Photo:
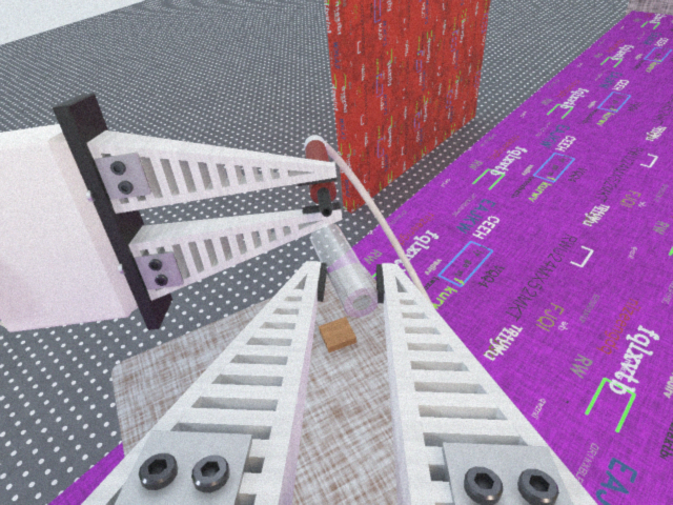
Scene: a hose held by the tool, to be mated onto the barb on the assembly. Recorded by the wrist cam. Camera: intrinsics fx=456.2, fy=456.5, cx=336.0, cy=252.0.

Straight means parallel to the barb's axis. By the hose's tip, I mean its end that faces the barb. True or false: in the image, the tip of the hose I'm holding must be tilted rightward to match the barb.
True
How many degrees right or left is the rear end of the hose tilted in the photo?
11.4° right.
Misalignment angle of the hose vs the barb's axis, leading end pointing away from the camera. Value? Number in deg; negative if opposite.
-6.4
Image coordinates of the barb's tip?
[326, 212]
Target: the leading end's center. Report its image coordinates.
[325, 235]
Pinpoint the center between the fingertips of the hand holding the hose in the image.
[351, 268]
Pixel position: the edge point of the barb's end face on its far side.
[327, 216]
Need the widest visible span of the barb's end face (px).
11
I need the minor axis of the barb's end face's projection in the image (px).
10
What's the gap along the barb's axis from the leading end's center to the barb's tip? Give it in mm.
19.4 mm
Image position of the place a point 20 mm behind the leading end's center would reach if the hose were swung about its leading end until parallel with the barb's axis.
[330, 265]
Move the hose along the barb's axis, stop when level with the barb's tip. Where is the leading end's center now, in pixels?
[322, 212]
